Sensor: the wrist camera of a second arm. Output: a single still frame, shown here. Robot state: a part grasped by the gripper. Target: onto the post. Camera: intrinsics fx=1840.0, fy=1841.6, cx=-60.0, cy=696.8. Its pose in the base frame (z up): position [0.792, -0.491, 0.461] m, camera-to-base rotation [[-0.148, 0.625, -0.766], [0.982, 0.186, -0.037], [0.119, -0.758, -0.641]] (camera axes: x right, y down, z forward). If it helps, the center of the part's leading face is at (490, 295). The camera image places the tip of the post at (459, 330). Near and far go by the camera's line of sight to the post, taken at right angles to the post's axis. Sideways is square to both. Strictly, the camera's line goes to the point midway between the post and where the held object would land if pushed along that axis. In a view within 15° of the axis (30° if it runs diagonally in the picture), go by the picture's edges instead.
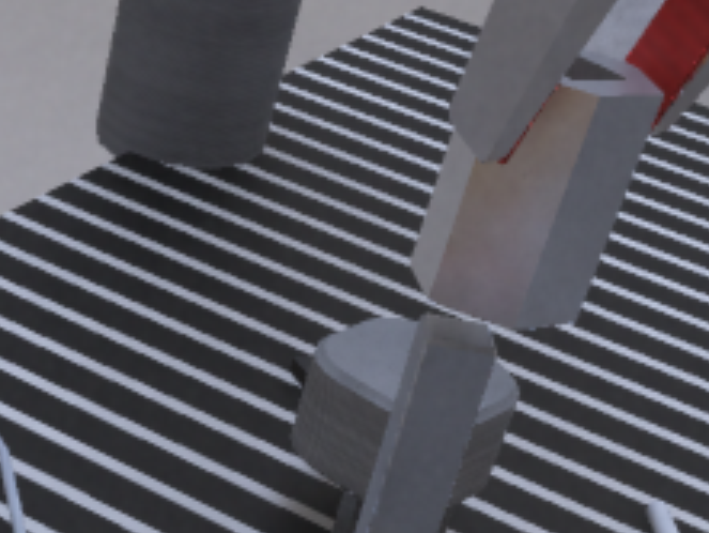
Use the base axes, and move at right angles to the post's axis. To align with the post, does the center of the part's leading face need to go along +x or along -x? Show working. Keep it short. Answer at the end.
Move right ≈ -2.4 mm, along [0.21, 0.98, 0.02]
Move to the far side ≈ -3.1 mm, along [-0.97, 0.21, -0.08]
x: -2.4 × 0.21 + -3.1 × -0.97 = 2.5 mm
Answer: +x

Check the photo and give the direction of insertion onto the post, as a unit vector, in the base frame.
[0.08, 0.00, -1.00]

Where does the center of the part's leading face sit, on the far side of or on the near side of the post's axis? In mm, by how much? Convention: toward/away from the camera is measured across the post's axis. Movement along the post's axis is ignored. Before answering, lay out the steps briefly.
Leading end at (490, 295), post at (459, 330)
Gap along the axis ≈ 4.5 mm
Pushed straight on, it lands at (480, 326)
Its miss has a component of 8.7 px to the far side
Scale that way ≈ 2.79 px/mm
Offset = 8.7 / 2.79 = 3.1 mm
Answer: Far side, 3.1 mm

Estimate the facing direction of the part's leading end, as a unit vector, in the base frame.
[0.08, -0.03, -1.00]

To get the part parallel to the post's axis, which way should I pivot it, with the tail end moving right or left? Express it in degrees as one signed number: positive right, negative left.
-2
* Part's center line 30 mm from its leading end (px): (571, 67)
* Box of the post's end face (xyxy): [426, 313, 493, 348]
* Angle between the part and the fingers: 21°
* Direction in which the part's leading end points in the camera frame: [-0.16, 0.80, 0.58]
